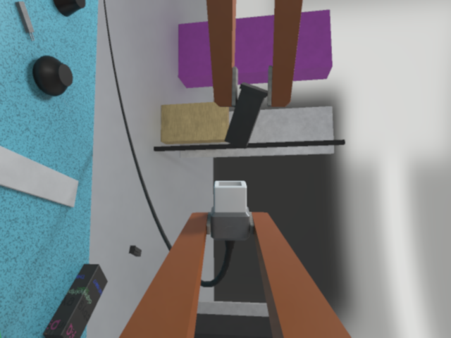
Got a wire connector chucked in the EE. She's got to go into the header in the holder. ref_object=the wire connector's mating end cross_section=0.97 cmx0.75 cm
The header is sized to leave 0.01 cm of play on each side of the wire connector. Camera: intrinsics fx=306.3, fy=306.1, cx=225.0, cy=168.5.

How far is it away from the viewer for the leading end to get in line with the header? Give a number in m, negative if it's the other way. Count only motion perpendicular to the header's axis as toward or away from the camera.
-0.0037
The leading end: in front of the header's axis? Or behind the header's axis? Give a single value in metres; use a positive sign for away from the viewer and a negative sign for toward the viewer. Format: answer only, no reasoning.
0.0037
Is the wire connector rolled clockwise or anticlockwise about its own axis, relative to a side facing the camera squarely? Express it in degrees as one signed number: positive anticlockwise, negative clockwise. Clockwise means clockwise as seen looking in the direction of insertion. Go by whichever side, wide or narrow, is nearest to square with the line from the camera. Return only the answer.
-5.5
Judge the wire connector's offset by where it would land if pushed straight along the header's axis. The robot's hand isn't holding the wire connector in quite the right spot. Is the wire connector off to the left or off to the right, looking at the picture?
It's off to the right.
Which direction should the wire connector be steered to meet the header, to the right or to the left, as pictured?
It should be steered to the left.
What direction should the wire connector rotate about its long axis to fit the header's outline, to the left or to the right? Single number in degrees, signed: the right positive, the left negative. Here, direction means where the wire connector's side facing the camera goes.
11.5
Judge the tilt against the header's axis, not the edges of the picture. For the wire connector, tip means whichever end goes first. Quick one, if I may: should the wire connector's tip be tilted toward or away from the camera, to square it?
Toward
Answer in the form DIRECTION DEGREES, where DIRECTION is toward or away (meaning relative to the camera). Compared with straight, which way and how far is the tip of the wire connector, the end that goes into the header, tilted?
away 13.1
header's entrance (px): [230, 183]
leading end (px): [236, 143]
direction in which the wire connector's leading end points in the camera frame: [-0.30, 0.87, 0.39]
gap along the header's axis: 0.0175 m
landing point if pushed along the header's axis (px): [235, 181]
